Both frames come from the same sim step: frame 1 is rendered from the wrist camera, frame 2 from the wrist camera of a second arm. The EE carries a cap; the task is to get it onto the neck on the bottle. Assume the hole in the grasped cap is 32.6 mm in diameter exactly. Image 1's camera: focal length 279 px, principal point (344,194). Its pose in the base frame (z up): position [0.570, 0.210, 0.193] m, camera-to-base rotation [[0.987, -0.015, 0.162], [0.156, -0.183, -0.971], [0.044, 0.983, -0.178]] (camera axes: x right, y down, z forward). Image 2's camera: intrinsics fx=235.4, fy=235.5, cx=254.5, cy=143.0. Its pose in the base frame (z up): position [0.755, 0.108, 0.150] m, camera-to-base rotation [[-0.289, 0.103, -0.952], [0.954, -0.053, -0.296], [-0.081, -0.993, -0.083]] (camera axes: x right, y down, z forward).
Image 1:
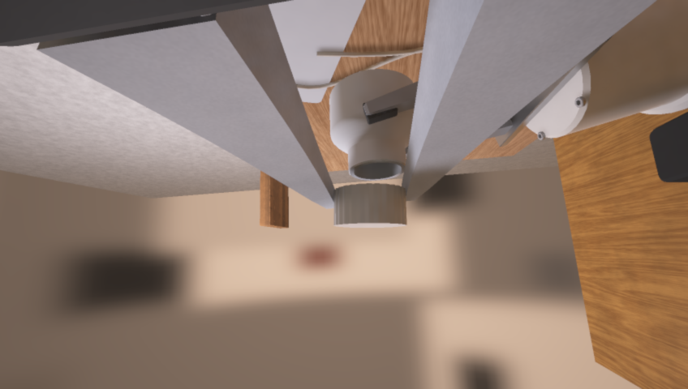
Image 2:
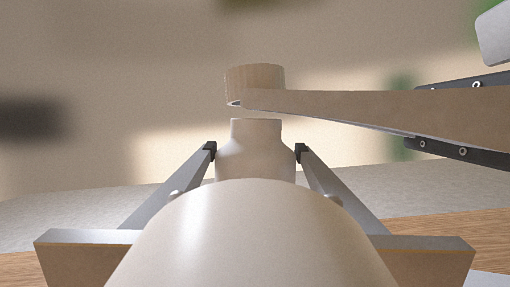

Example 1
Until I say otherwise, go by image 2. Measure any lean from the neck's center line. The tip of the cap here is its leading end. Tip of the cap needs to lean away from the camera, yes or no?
Yes
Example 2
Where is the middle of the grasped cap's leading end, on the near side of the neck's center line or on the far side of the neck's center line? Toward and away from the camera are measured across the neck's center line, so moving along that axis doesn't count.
Far side
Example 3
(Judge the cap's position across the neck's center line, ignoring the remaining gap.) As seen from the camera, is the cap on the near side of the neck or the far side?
far
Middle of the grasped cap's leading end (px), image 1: (369,190)
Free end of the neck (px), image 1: (377,171)
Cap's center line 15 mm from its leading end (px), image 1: (369,218)
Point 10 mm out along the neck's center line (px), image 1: (378,188)
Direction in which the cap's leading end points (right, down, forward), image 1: [0.00, -0.98, 0.17]
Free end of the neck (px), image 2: (256,118)
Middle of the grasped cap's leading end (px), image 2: (256,102)
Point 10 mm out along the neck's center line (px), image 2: (256,102)
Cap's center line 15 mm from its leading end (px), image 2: (254,78)
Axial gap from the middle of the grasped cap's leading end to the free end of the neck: 11 mm
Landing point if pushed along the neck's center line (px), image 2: (256,118)
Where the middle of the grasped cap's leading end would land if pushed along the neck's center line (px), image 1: (368,172)
